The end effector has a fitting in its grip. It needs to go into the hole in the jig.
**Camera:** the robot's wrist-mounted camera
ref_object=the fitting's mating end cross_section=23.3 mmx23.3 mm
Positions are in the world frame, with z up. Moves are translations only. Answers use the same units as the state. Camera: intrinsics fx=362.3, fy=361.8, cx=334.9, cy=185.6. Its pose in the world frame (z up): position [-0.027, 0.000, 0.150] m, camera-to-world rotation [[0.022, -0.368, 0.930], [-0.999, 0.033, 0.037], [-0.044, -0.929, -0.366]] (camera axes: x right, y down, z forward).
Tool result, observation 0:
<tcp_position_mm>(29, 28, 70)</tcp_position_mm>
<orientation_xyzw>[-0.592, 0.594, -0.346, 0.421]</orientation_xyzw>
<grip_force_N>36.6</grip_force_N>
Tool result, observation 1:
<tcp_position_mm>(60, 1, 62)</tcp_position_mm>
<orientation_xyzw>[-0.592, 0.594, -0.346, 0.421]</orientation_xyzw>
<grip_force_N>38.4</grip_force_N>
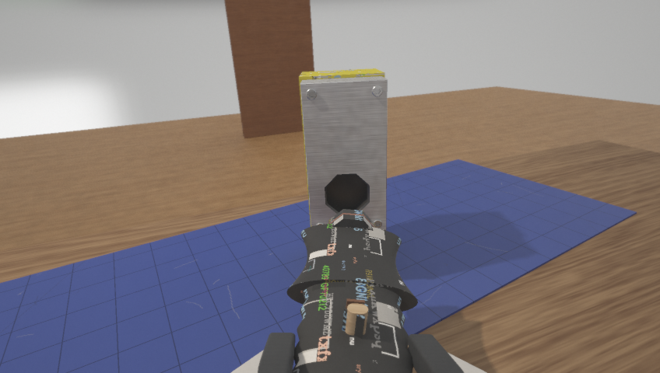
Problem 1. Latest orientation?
[-0.592, 0.594, -0.346, 0.421]

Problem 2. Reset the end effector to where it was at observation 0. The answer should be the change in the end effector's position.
(-31, 27, 8)

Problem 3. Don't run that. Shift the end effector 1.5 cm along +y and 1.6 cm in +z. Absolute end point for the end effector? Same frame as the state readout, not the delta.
(60, 16, 78)
